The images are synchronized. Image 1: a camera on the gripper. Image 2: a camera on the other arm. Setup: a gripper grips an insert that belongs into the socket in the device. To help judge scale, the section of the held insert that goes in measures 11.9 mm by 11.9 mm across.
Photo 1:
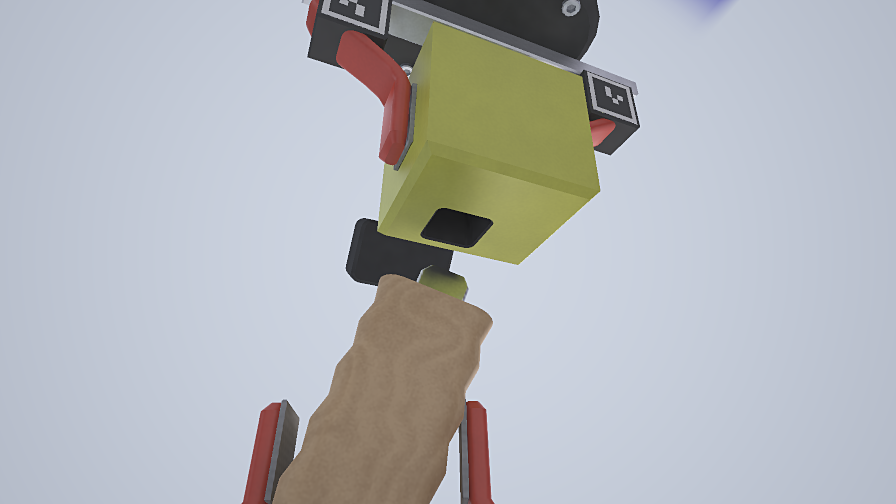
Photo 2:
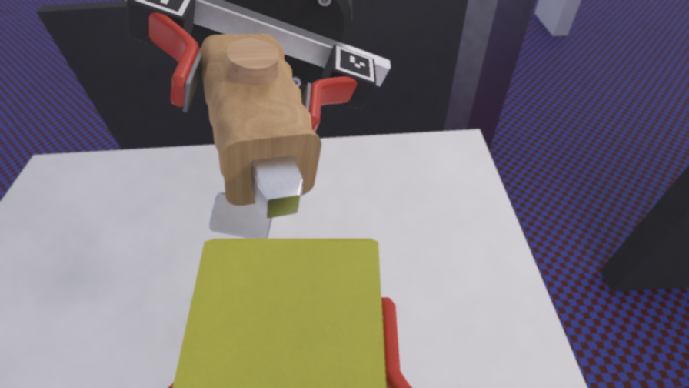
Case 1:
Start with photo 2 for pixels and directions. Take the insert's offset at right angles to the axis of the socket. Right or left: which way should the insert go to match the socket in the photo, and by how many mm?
Right, 1.0 mm

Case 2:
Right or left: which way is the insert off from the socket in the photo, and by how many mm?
Left, 1.0 mm

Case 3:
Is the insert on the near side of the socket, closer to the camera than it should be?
Yes

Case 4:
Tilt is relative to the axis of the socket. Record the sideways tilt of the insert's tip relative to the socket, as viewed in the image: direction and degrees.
Right, 18°

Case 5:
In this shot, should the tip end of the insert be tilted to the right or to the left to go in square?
It should be tilted to the left.

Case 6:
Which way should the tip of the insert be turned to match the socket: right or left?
Left

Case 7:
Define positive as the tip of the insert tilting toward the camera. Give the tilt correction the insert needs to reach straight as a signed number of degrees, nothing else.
-4

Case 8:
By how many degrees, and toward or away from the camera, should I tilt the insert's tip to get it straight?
4 degrees, away from the camera.
